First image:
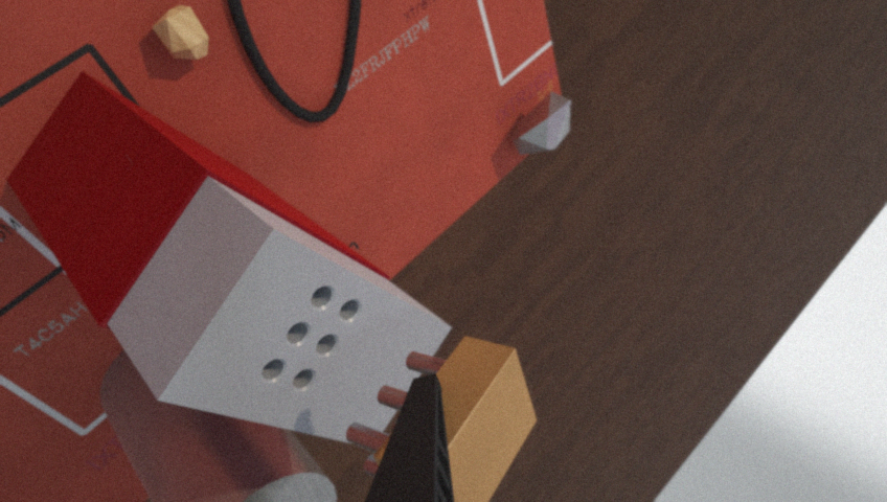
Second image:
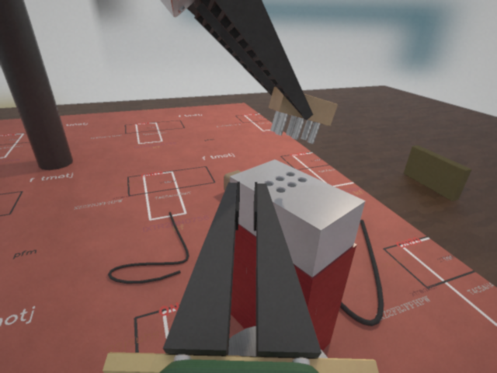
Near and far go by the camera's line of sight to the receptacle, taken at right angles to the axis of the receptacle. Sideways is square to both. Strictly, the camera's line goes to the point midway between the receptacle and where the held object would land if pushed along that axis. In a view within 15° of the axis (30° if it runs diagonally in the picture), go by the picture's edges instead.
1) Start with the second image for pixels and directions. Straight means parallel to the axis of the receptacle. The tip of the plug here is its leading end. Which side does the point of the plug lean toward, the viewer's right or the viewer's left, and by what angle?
The viewer's left, 12°

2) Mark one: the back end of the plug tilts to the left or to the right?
right

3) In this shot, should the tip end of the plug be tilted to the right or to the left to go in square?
It should be tilted to the right.

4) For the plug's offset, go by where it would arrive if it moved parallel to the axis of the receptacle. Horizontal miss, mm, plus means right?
1.1 mm

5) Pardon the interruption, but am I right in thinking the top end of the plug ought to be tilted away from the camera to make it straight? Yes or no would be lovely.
No

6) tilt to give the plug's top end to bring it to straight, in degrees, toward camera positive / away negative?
+15°

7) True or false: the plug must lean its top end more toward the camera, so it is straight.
True
